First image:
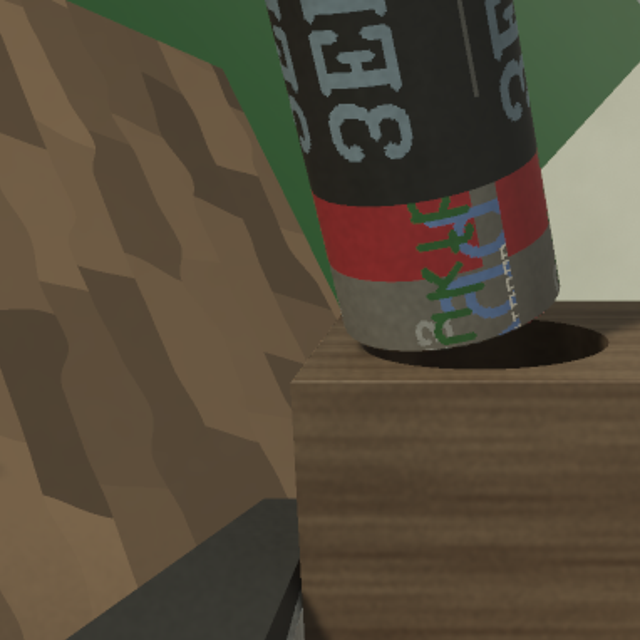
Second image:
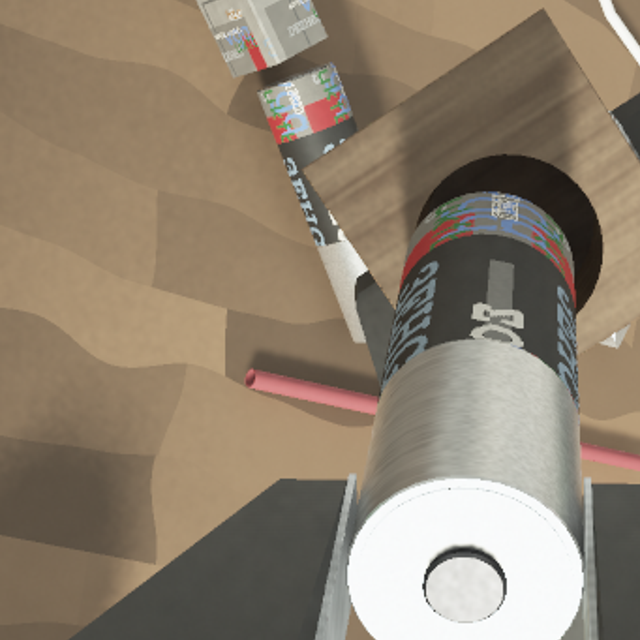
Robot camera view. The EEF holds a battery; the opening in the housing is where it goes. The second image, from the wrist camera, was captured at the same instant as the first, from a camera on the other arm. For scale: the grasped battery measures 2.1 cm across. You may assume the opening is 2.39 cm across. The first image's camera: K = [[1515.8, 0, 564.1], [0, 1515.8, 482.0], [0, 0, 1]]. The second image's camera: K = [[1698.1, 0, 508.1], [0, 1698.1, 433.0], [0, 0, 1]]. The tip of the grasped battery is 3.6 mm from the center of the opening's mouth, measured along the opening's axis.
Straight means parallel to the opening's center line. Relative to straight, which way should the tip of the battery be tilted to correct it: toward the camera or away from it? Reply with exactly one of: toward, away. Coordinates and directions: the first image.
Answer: toward

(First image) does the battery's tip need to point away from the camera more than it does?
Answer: no

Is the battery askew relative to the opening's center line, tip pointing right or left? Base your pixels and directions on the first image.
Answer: Right

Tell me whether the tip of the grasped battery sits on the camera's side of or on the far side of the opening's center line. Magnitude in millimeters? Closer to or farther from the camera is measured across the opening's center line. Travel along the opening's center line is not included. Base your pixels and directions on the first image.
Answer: 0.3 mm to the camera's side
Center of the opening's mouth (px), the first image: [486, 341]
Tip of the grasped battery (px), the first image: [452, 306]
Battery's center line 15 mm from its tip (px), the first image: [422, 155]
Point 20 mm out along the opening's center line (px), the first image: [482, 131]
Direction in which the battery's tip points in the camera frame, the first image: [0.15, 0.86, 0.49]
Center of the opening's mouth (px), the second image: [508, 250]
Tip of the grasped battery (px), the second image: [489, 271]
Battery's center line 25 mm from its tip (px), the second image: [482, 358]
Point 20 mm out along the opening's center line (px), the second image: [506, 271]
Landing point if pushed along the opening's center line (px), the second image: [489, 267]
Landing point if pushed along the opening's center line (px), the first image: [453, 343]
